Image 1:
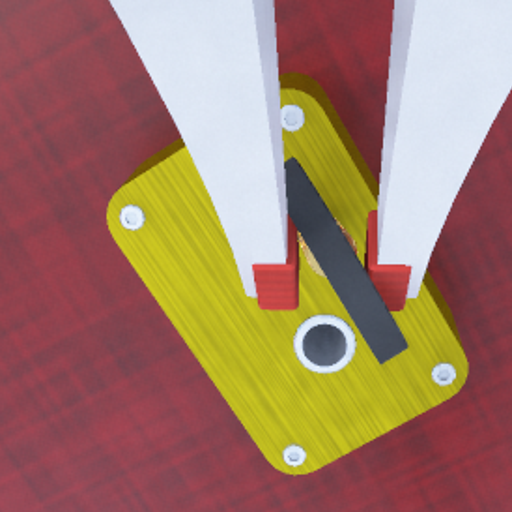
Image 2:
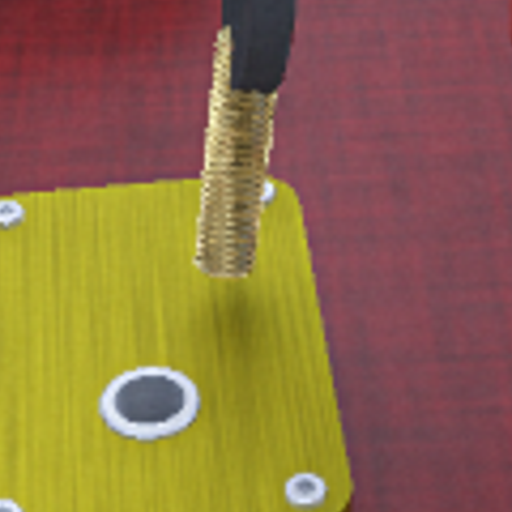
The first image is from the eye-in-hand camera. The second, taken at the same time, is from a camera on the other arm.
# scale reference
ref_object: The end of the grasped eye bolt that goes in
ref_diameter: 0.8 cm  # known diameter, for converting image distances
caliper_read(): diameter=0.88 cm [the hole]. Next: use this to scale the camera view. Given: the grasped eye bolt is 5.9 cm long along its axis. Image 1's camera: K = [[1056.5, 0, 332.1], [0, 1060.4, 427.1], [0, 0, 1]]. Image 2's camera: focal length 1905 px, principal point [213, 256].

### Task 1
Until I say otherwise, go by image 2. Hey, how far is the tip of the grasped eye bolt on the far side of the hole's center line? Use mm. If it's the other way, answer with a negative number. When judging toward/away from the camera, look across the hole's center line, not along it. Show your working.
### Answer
Image 2: tip at [224, 264], hole at [149, 399]
Image 1: tip at [318, 232], hole at [324, 345]
Let g be the gap along the axis, d the offset away from image 2's camera, and s the offset to the right in image 2
s ≈ 10.6 mm
In image 2 it looks 16.3 mm out along the axis: 0.73 g + 0.68 d - 0.02 s = 16.3
In image 1 it looks -20.5 mm out along the axis: 0.35 g - 0.8 d - 0.49 s = -20.5
Solving: g = 3.4 mm, d = 20.6 mm
=> 20.6

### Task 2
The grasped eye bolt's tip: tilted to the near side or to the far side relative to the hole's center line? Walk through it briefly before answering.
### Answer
Tip at [224, 264]
30 mm back along its center line: [248, 56]
If it were straight, that would be at [213, 68]
The difference has a component of 12.6 px to the far side
At about 4.63 px/mm, that's 12.6 / 4.63 = 2.7 mm
Its back end leans asin(2.7 / 30) = 5° that way, so its tip points to the near side
=> Near side

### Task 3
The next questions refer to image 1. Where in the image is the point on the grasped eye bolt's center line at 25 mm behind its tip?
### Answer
[328, 247]

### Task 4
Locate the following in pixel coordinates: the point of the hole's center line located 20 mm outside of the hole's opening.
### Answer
[323, 384]

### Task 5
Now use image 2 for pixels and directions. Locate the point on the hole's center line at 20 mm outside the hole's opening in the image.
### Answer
[137, 272]

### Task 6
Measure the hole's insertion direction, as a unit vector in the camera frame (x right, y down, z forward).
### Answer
[0.05, 0.78, 0.63]

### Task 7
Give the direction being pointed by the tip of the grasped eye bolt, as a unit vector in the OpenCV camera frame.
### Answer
[-0.09, 0.83, 0.55]

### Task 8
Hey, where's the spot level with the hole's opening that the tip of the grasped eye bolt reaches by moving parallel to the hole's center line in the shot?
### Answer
[225, 284]

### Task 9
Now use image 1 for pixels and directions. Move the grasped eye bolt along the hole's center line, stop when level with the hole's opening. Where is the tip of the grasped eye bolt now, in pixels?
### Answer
[318, 227]

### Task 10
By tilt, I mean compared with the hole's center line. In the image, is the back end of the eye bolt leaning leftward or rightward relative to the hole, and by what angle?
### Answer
Rightward, 4°
